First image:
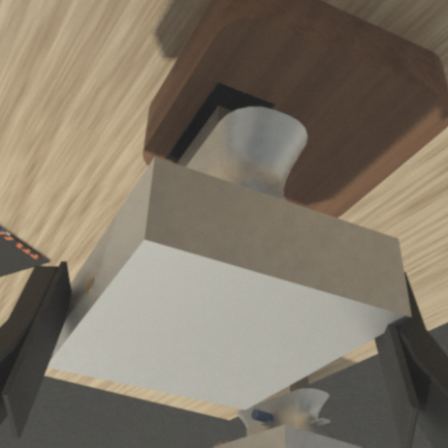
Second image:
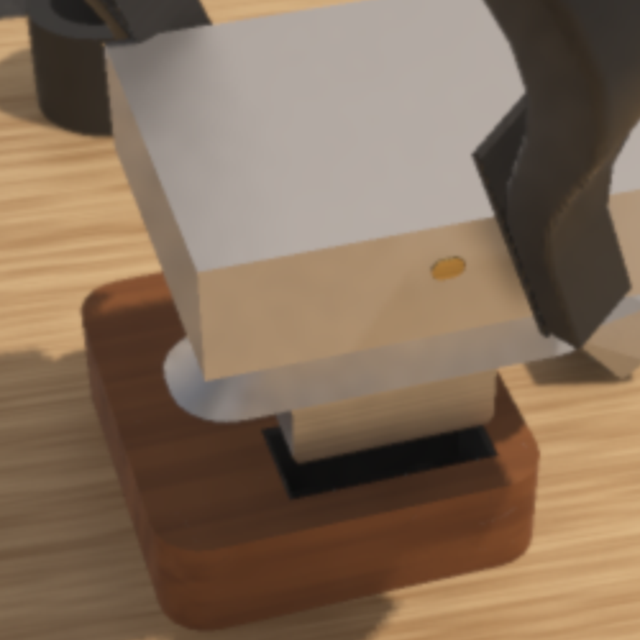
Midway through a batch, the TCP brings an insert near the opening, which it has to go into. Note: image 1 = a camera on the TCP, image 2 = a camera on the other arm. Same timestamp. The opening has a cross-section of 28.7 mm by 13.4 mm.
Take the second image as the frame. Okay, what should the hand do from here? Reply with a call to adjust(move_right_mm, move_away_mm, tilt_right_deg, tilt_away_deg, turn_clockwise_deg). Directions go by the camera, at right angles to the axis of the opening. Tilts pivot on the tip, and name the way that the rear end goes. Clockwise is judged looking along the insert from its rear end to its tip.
adjust(0.0, -0.1, 0, 0, 0)
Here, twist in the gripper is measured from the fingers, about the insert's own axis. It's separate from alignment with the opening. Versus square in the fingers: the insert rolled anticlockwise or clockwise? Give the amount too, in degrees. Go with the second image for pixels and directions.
Clockwise, 29°
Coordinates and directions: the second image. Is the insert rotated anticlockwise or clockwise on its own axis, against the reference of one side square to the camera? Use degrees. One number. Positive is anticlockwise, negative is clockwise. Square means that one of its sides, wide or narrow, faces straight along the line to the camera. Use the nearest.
18
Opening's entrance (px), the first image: x=217, y=133
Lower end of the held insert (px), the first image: x=216, y=149
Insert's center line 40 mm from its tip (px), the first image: x=209, y=302
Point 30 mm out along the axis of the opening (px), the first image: x=212, y=237
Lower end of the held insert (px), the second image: x=379, y=413
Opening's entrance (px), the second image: x=379, y=442
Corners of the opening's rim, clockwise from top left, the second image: x=267, y=431, x=460, y=391, x=492, y=453, x=293, y=495
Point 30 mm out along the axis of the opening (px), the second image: x=381, y=270
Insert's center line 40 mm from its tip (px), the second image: x=383, y=171
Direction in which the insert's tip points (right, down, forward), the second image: [0.00, 0.69, 0.72]
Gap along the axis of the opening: 0.53 cm
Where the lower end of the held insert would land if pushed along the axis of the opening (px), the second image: x=379, y=442
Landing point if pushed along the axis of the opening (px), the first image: x=217, y=133
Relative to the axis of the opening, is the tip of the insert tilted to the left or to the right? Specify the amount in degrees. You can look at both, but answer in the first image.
0°
